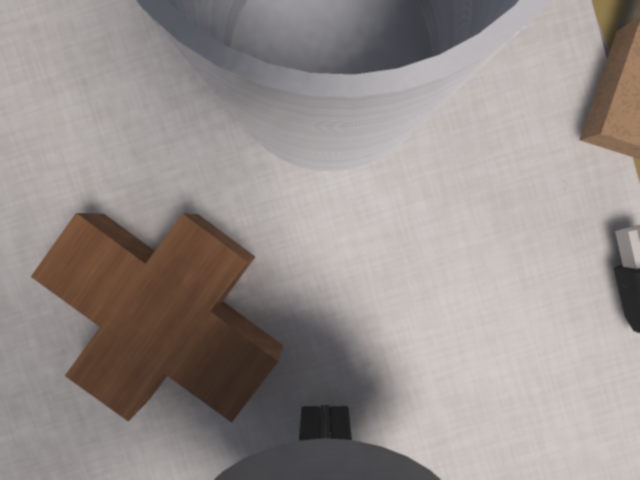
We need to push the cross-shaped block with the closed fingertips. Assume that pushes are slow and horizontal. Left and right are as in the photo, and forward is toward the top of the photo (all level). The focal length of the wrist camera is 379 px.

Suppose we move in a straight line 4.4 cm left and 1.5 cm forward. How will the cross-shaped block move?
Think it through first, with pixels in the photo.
The push goes from (325, 428) to (216, 391).
In the photo, it goes mostly left.
The center of mass is at (165, 313).
The push's line passes below the center of mass.
Pushing left, below the center of mass, turns it clockwise.
Answer: It slides, and turns clockwise by about 10° (seen from above).
